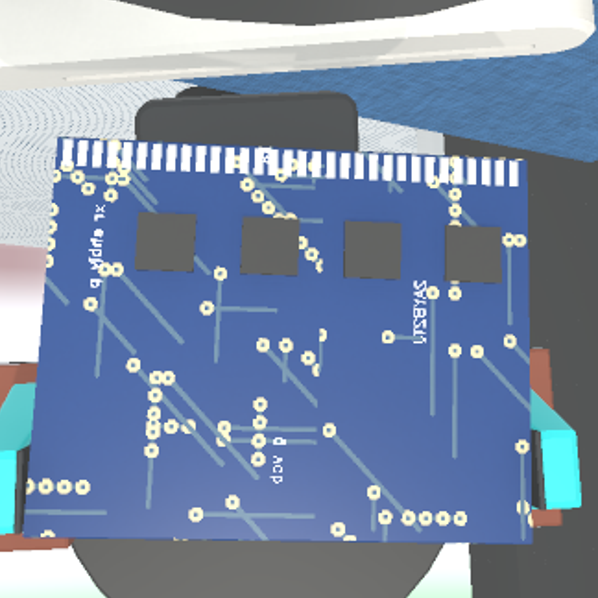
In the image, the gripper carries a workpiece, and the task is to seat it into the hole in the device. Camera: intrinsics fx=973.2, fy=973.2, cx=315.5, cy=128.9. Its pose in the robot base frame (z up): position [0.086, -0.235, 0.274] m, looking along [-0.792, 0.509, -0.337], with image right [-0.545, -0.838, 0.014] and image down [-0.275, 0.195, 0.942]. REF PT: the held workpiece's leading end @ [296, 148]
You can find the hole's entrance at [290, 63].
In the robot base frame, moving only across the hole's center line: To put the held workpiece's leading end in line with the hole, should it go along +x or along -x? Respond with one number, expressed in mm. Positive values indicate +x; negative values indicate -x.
4
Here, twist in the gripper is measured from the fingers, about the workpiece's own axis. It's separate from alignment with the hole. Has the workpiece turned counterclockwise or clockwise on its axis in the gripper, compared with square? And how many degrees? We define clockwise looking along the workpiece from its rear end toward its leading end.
0.0°
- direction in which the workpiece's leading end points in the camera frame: [0.03, -0.98, 0.21]
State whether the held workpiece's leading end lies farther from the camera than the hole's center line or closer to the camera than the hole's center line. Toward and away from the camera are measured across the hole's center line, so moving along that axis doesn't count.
farther
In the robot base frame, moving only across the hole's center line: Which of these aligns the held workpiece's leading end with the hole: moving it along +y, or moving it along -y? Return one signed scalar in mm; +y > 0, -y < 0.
-2
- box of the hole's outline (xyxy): [67, 44, 527, 80]
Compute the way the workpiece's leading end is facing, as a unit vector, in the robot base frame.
[0.09, -0.11, -0.99]
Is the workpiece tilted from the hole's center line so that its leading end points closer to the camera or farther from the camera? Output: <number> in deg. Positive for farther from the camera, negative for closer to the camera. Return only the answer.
-1.1
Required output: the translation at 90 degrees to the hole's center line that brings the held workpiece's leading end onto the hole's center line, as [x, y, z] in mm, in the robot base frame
[4.2, -2.0, 0.5]
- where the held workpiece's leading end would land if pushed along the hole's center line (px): [295, 72]
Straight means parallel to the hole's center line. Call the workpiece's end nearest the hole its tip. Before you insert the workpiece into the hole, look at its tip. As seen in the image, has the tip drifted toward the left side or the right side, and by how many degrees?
The right side, 3.2 degrees
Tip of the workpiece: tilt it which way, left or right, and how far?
3.2° to the left
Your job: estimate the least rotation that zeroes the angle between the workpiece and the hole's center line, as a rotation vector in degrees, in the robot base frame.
[3, -1, 0]
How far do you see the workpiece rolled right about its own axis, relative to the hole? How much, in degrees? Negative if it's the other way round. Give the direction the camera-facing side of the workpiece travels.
14.5
